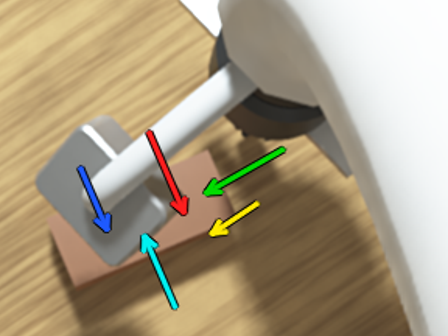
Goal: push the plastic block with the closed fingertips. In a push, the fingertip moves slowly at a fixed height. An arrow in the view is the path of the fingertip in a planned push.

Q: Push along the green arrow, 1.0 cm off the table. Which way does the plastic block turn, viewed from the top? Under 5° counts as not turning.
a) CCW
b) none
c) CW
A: b
